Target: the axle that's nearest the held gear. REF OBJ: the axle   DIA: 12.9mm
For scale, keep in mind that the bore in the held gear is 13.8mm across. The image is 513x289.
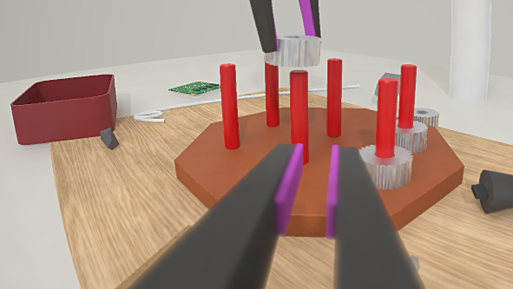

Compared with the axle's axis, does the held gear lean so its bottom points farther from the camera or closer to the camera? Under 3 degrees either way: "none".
none
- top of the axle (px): (298, 71)
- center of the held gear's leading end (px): (292, 62)
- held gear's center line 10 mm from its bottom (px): (292, 47)
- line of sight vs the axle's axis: 80 degrees

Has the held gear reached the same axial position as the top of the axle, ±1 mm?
no
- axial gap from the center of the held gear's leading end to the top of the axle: 6.7 mm
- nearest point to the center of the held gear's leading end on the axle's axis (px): (298, 61)
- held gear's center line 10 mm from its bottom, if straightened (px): (292, 47)
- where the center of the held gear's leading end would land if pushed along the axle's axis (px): (292, 71)
